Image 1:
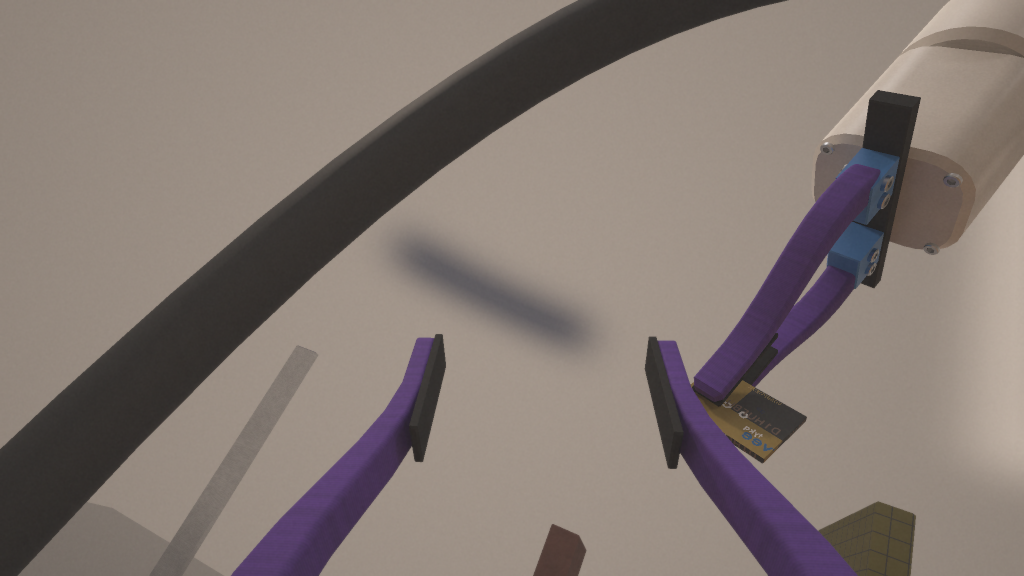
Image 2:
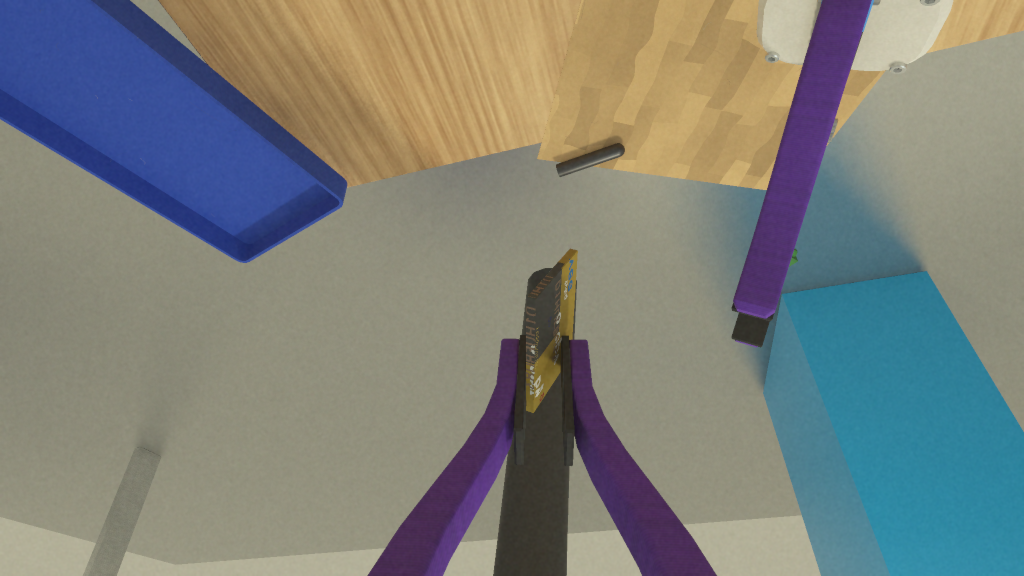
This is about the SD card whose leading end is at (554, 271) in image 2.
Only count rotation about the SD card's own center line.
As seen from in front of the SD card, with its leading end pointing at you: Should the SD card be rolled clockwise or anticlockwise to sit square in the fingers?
Anticlockwise
